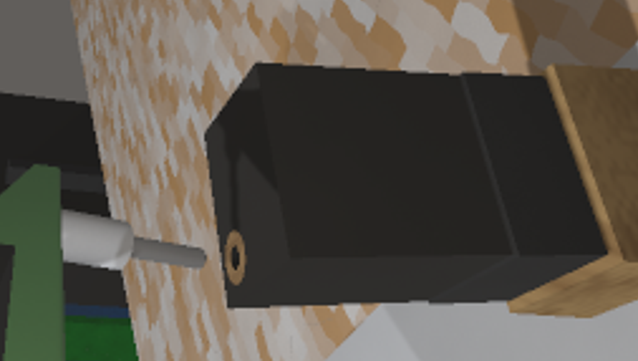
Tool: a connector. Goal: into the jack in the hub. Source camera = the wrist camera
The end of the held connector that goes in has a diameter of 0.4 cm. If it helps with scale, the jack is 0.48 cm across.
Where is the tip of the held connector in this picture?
(202, 259)
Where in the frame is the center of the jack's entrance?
(235, 257)
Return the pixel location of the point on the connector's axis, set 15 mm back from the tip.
(135, 247)
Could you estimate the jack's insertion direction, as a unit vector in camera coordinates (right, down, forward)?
[0.95, 0.05, 0.32]
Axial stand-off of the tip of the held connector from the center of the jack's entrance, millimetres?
7.9 mm
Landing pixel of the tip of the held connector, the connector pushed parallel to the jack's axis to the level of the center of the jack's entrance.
(240, 258)
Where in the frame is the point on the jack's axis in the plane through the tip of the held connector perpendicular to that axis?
(197, 258)
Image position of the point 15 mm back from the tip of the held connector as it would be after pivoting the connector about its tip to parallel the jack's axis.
(127, 260)
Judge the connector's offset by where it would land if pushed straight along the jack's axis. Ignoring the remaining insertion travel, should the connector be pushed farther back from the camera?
Yes.
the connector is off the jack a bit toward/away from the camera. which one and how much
toward, 2.6 mm
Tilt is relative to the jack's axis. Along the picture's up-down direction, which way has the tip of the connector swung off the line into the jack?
Downward
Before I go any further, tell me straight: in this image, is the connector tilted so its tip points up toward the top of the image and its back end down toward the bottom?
No
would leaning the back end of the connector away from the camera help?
yes
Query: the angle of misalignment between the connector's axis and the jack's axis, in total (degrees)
17
